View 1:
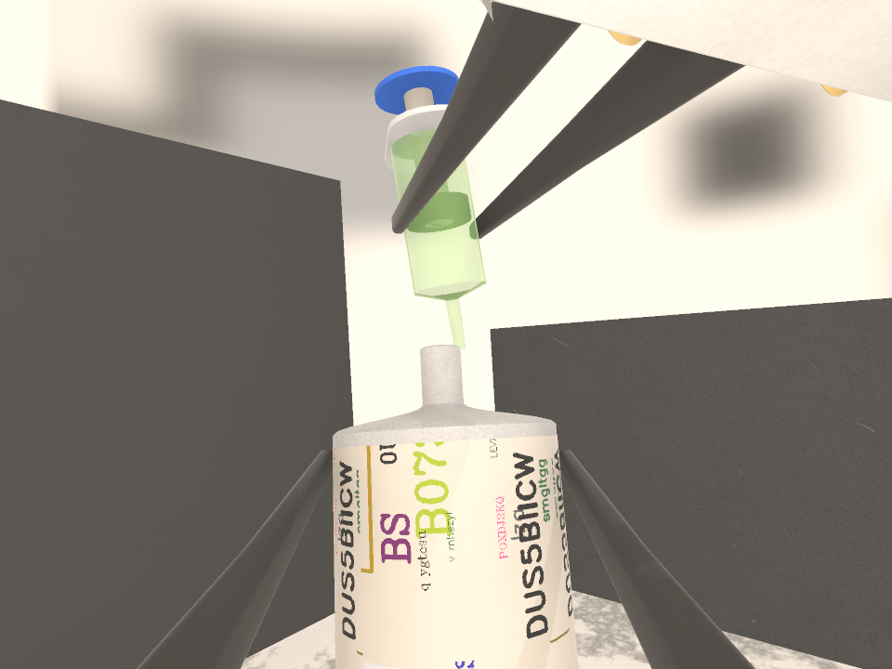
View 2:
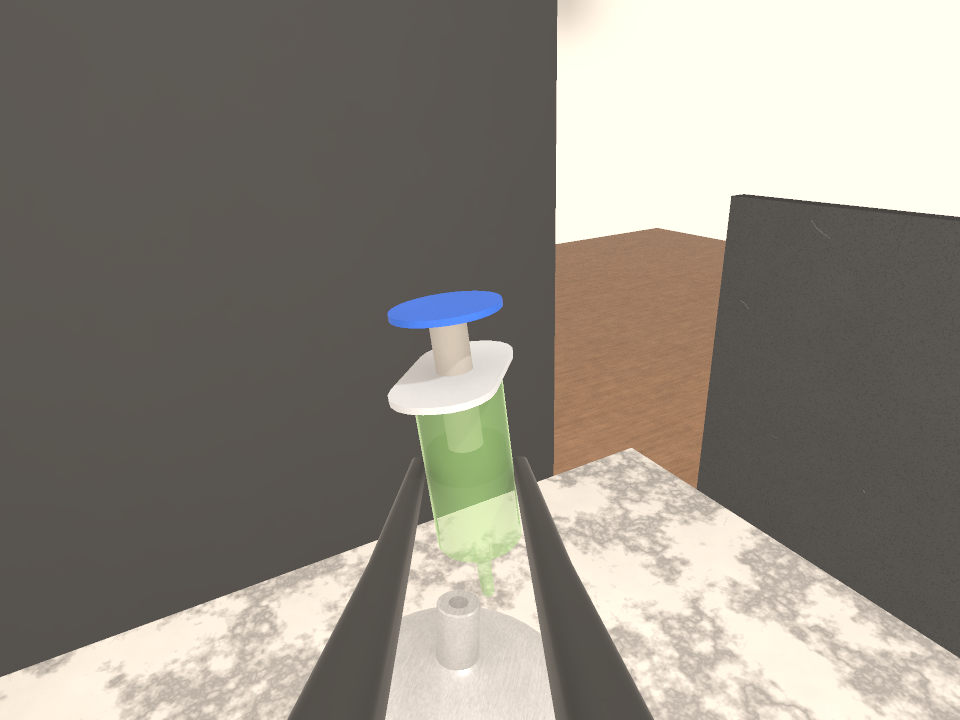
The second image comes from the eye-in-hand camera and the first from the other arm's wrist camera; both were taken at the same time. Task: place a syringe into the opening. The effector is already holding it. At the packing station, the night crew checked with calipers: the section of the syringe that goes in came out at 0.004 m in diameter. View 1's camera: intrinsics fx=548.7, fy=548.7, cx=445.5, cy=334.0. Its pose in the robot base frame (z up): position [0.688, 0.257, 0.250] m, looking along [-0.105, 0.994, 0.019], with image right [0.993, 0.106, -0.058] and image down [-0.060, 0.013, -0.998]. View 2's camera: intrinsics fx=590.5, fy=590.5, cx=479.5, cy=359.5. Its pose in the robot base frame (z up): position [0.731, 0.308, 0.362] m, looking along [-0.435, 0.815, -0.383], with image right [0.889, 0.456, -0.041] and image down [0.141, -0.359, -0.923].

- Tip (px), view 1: (460, 349)
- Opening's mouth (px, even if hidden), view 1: (440, 347)
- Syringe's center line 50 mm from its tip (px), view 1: (431, 177)
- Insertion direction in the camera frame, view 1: [0.05, 0.98, -0.19]
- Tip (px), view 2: (488, 592)
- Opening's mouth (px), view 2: (458, 602)
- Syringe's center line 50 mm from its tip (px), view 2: (461, 414)
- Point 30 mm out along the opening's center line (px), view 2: (460, 491)
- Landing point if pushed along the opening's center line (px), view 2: (488, 593)
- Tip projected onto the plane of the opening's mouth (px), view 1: (460, 350)

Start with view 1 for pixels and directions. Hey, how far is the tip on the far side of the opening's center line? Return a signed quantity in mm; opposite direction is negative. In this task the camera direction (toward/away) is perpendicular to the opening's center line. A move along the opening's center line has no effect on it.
6.3

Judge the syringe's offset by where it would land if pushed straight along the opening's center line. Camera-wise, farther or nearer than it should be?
Farther

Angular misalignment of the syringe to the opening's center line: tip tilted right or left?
Right

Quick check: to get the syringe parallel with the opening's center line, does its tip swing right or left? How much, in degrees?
Left, 6°

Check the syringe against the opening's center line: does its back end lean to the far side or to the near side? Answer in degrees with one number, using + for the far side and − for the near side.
-8

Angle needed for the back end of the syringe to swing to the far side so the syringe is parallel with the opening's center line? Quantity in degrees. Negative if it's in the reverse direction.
8

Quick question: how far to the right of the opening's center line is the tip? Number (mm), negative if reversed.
5.6
